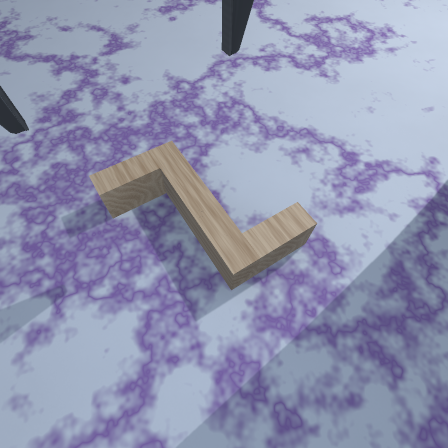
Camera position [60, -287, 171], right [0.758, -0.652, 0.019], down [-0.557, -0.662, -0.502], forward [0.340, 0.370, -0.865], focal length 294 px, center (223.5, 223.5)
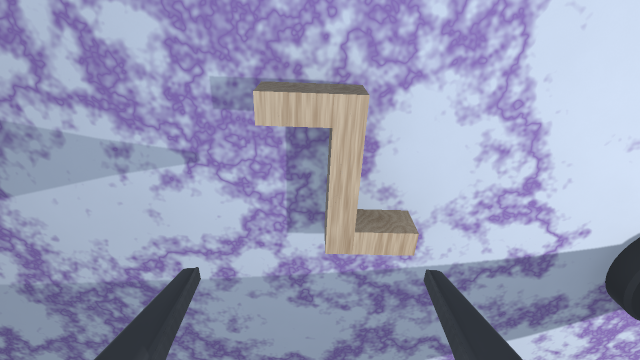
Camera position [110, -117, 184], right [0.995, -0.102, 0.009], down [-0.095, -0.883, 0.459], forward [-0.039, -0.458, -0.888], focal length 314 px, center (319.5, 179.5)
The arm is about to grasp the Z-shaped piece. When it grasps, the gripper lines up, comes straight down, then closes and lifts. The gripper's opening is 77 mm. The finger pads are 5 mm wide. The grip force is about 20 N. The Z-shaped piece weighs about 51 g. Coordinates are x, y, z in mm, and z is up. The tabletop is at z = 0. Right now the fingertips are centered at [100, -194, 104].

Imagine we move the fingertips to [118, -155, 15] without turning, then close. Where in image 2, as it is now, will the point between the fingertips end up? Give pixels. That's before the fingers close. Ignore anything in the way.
[338, 95]

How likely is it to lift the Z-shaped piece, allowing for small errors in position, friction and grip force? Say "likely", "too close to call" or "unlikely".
unlikely
